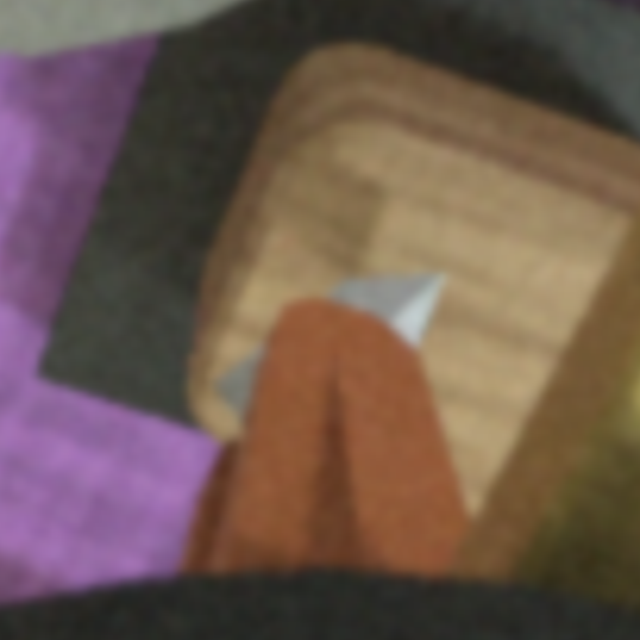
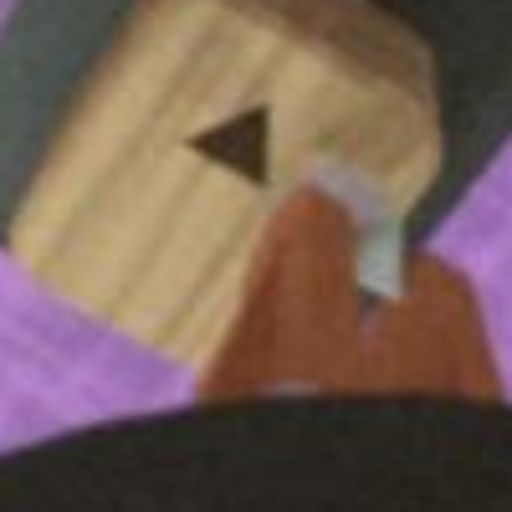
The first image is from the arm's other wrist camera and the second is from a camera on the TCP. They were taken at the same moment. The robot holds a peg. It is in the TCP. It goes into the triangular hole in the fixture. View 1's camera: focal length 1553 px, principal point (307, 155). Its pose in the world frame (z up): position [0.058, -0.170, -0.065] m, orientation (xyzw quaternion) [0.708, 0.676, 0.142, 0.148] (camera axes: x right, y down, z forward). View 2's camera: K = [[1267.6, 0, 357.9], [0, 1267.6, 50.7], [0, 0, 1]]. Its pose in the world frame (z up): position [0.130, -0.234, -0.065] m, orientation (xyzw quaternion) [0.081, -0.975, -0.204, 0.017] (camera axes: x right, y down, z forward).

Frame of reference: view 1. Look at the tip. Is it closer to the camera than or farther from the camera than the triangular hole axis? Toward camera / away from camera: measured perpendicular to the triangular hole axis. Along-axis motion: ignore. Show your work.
View 1: tip at (402, 303), triangular hole at (375, 351)
View 2: tip at (307, 201), triangular hole at (239, 145)
Let g be the gap along the axis, d the offset away from view 1's camera, and s the offset to the right in view 1
s ≈ 2.8 mm
In view 1 it looks -3.9 mm out along the axis: 0.52 g + 0.86 d - 0.02 s = -3.9
In view 2 it looks 8.2 mm across the axis (right is positive): -1.0 d + 0.09 s = 8.2
Solving: g = 5.8 mm, d = -7.9 mm
=> closer

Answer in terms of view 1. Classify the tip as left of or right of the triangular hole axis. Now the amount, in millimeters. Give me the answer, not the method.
2.8 mm right

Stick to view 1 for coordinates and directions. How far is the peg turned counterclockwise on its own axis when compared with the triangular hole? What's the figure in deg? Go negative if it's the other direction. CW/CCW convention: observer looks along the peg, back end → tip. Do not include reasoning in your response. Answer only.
+5
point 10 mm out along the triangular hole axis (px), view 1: (379, 411)
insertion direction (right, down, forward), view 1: [0.00, -0.40, 0.92]
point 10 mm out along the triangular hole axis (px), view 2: (230, 191)
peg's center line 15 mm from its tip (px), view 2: (340, 227)
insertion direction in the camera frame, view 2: [0.00, -0.40, 0.92]
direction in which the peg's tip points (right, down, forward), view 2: [-0.24, -0.05, 0.97]
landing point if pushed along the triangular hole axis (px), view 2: (309, 174)
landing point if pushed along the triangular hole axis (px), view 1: (398, 272)

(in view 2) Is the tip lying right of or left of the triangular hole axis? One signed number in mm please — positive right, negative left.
+8.1

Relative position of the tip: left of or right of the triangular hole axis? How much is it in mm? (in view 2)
8.1 mm right
